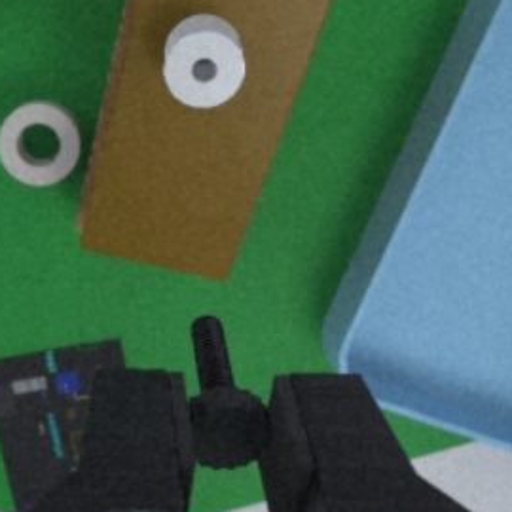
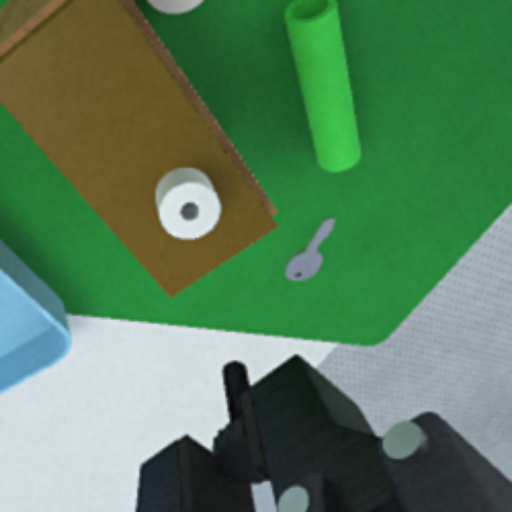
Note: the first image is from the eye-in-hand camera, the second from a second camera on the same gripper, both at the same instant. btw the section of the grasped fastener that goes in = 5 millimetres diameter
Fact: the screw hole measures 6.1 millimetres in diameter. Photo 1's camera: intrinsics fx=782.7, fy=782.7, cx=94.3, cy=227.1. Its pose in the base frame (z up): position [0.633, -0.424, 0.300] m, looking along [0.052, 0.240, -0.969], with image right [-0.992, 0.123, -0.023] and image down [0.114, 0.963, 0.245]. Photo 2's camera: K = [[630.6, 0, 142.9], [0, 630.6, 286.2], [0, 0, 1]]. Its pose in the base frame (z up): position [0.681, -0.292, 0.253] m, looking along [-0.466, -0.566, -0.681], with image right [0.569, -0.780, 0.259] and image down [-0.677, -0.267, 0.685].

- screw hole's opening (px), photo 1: (204, 71)
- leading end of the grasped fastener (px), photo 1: (206, 326)
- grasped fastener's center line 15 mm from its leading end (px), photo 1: (219, 397)
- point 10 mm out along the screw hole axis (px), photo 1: (205, 86)
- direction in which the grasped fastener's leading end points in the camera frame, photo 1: [0.00, -0.55, 0.84]
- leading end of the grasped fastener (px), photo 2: (234, 369)
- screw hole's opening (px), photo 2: (190, 211)
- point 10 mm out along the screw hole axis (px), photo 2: (194, 224)
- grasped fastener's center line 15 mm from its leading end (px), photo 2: (244, 427)
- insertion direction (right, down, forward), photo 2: [-0.08, -0.50, 0.86]
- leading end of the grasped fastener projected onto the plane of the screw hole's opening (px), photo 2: (176, 193)
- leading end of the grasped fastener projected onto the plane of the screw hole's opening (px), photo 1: (195, 99)
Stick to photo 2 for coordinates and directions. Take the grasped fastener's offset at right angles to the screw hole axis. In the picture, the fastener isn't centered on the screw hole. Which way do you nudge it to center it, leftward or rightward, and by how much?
Rightward, 2 mm
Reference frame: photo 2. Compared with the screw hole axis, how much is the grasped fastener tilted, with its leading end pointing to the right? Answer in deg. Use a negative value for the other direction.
5
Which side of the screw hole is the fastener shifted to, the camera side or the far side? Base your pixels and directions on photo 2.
The camera side, 7 mm.
